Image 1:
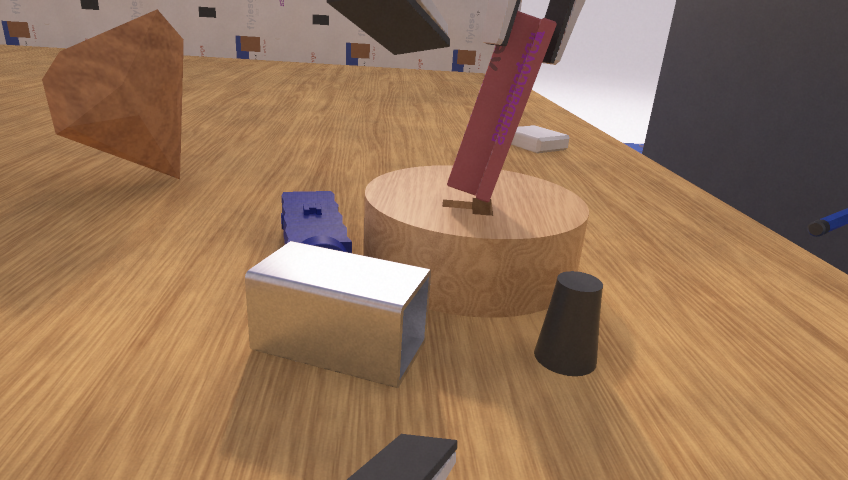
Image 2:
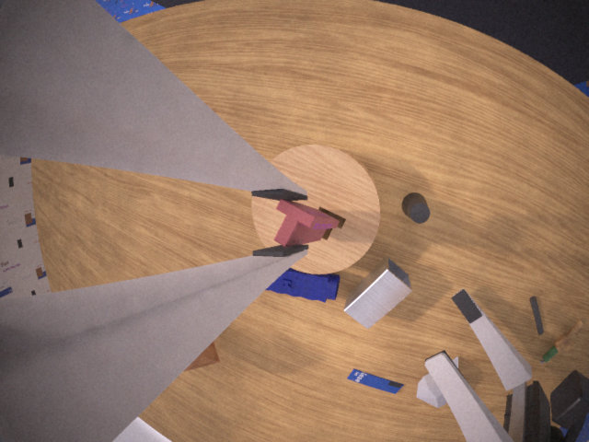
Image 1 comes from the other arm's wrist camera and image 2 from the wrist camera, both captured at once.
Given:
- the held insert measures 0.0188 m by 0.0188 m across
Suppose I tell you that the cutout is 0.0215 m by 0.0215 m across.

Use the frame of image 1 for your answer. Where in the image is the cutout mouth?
(467, 205)

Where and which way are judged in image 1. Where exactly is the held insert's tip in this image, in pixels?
(467, 191)

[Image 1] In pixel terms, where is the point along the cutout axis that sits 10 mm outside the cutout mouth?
(469, 182)

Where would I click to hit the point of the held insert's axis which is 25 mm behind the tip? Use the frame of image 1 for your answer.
(487, 136)

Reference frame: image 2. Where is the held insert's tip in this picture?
(322, 226)

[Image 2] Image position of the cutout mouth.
(327, 225)

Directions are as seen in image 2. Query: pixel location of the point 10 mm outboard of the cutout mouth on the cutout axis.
(324, 229)

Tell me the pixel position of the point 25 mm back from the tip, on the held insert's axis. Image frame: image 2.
(314, 226)

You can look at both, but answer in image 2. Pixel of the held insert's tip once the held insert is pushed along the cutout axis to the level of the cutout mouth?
(323, 224)

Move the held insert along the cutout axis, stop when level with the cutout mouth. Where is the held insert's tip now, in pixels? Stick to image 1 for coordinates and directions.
(466, 203)

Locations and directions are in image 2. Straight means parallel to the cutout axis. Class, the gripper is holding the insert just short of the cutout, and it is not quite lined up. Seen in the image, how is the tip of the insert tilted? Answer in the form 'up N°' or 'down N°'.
down 16°

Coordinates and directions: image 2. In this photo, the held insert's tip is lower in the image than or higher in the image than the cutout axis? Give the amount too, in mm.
0.4 mm higher
